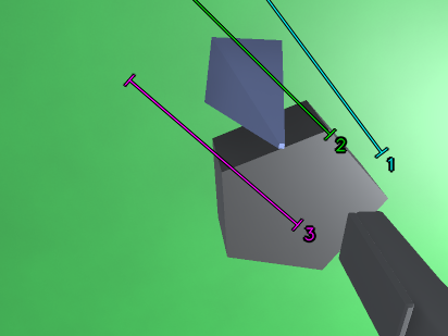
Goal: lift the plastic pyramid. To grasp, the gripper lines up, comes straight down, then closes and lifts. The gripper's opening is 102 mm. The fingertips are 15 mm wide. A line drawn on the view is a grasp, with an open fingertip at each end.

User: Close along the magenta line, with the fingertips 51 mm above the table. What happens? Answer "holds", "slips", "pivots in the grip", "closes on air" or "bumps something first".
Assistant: closes on air
